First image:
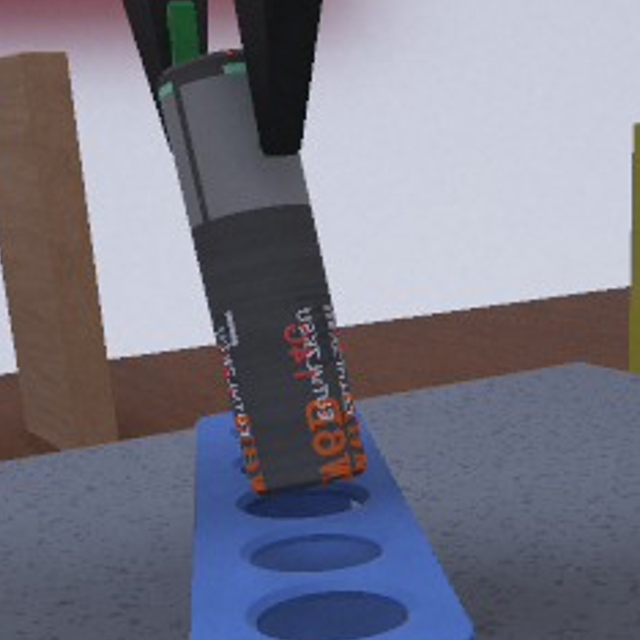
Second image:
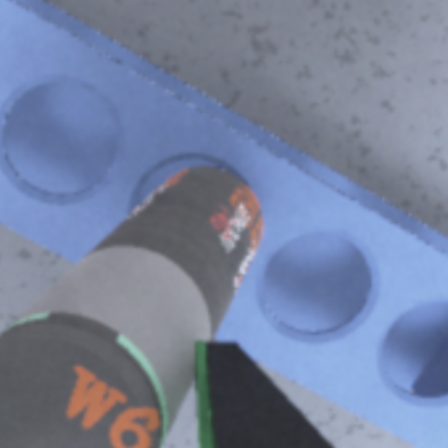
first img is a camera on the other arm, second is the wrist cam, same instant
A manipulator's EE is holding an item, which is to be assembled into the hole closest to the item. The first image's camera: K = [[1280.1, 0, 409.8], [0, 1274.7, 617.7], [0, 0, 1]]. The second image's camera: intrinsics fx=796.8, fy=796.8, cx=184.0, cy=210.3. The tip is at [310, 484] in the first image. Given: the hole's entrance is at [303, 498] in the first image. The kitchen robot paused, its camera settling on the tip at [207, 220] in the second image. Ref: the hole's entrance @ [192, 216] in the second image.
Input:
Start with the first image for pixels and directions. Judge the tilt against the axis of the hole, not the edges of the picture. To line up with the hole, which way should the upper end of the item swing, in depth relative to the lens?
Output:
Toward the lens
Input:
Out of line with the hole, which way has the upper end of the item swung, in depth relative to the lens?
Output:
Away from the lens
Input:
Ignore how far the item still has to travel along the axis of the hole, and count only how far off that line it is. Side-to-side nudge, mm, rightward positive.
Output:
-2 mm
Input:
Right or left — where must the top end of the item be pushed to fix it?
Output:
It must be pushed to the right.
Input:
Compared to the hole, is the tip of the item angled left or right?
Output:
Right.
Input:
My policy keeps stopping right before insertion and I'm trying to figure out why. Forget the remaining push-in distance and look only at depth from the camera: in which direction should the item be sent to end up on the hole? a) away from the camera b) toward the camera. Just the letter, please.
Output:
a
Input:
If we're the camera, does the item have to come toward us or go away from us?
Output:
away from us
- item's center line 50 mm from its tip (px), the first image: [265, 281]
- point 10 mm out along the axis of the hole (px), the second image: [193, 227]
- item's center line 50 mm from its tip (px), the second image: [153, 292]
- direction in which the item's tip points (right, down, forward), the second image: [0.24, -0.27, 0.93]
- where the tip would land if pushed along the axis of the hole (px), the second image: [206, 215]
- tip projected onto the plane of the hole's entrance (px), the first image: [311, 501]
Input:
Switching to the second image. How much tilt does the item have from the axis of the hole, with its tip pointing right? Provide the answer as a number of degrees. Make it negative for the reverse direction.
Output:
14
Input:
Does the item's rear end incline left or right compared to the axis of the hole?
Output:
left
